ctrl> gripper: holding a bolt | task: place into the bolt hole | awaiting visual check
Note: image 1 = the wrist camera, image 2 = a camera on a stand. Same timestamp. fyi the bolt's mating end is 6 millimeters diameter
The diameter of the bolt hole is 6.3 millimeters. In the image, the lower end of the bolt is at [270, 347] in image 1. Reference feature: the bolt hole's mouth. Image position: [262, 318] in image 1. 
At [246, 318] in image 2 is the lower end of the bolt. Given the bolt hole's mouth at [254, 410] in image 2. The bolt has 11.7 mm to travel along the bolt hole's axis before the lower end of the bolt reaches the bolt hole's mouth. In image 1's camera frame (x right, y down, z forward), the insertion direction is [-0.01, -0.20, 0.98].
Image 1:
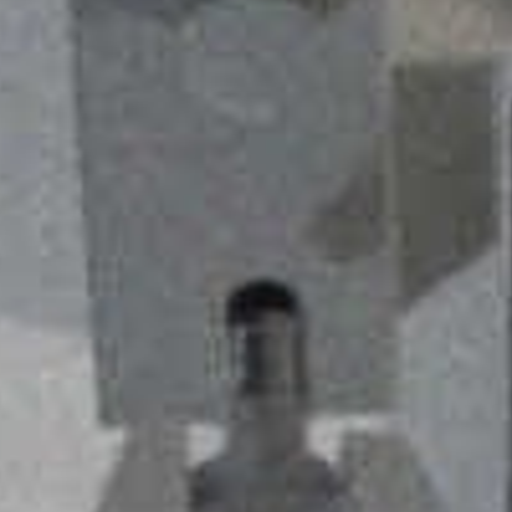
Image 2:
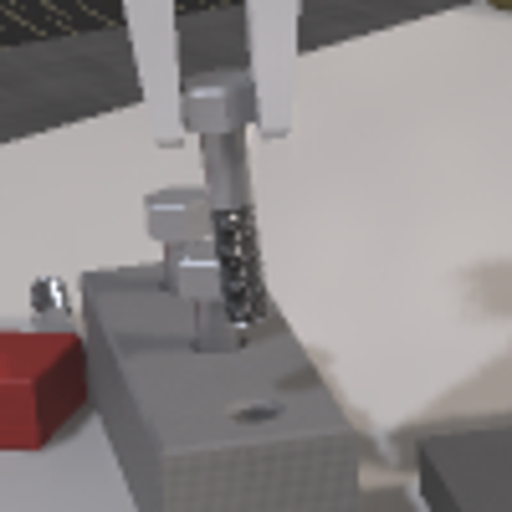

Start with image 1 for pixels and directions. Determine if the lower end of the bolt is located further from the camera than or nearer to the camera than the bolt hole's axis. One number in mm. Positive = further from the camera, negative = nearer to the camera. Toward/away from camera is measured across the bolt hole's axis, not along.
-2.2

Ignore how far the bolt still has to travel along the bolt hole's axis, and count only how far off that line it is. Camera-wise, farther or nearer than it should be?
Nearer
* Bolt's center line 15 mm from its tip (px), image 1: [266, 429]
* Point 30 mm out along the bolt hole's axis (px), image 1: [276, 479]
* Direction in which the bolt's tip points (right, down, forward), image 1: [0.04, -0.20, 0.98]
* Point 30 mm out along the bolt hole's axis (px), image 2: [237, 187]
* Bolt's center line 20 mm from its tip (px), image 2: [227, 170]
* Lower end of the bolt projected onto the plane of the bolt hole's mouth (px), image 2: [253, 403]
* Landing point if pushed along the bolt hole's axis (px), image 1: [264, 292]

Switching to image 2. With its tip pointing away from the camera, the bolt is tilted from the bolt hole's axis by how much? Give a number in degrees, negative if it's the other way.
0

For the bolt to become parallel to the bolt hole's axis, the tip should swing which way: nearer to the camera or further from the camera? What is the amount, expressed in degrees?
0 degrees
